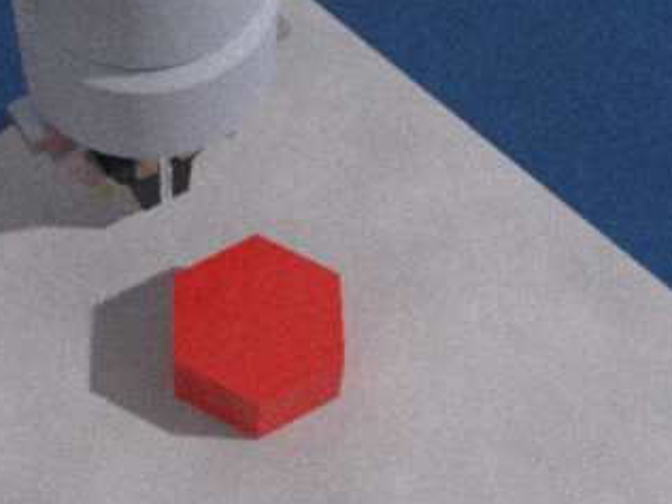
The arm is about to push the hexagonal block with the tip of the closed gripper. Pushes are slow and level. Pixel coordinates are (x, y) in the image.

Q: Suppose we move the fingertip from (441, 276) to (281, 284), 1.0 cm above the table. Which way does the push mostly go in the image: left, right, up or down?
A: left

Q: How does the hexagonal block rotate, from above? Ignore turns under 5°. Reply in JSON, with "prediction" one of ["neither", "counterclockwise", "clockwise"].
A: {"prediction": "counterclockwise"}
